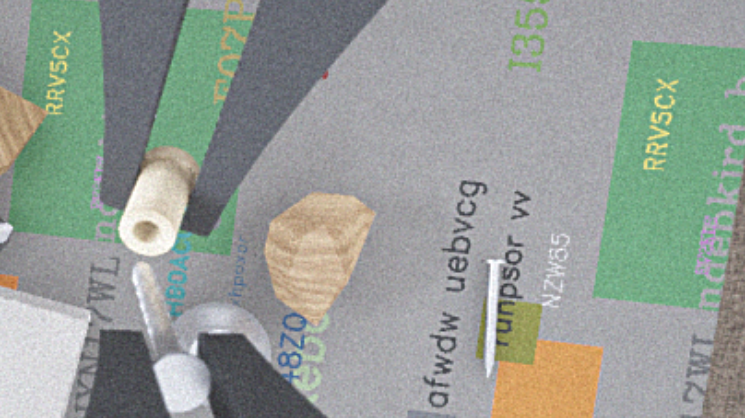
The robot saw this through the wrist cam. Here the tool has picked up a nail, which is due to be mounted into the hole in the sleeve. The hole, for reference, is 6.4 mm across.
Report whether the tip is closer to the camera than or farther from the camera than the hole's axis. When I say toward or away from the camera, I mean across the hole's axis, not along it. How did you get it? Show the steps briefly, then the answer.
Tip at (139, 262), hole at (146, 233)
Gap along the axis ≈ 1.5 mm
Pushed straight in, it lands at (141, 258)
Its miss has a component of 25.5 px farther from the camera
Scale that way ≈ 3.47 px/mm
Offset = 25.5 / 3.47 = 7.3 mm
=> farther

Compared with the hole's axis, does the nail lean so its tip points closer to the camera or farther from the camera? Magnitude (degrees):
farther, 24°

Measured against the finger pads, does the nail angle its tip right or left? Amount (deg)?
0°

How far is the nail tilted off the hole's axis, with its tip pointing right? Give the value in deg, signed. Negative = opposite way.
-13
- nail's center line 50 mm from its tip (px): (174, 369)
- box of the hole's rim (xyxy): [132, 221, 161, 244]
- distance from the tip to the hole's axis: 7.4 mm
